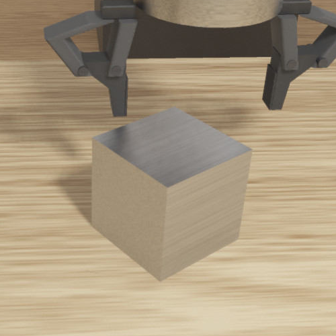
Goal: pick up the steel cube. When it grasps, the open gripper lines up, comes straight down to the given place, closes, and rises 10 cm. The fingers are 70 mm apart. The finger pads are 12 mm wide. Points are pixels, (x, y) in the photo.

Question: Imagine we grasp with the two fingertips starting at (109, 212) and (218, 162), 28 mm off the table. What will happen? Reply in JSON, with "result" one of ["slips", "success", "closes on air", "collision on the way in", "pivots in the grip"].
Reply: {"result": "success"}
